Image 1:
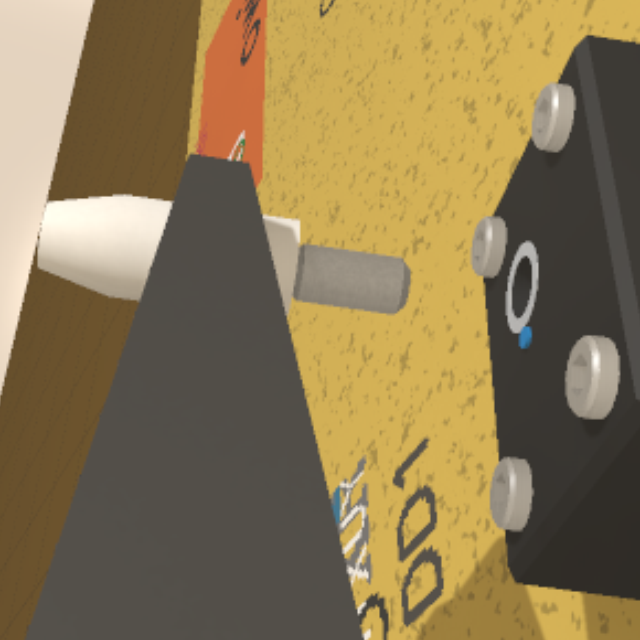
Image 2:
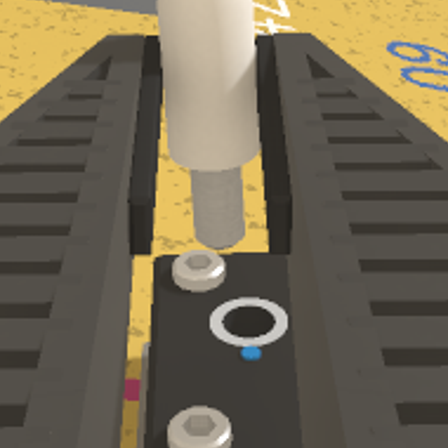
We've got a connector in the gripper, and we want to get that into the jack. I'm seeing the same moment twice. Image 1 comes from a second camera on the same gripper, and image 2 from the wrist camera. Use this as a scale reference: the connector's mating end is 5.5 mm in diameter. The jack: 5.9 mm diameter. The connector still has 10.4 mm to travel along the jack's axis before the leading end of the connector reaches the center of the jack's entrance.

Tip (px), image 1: [405, 287]
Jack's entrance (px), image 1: [522, 287]
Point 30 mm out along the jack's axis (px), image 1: [205, 239]
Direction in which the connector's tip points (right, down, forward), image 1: [0.99, 0.14, 0.02]
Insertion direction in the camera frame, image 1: [0.99, 0.15, 0.05]
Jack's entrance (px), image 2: [248, 321]
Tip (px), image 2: [220, 240]
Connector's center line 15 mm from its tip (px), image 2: [212, 113]
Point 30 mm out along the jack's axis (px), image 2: [242, 74]
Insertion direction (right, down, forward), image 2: [0.03, 0.95, 0.31]
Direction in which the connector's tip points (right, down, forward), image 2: [0.06, 0.95, 0.30]
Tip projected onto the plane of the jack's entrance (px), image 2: [223, 321]
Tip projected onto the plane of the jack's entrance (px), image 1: [512, 303]

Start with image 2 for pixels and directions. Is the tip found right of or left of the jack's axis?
Left

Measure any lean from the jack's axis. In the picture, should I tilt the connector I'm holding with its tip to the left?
Yes

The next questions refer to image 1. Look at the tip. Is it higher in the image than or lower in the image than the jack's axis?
Lower
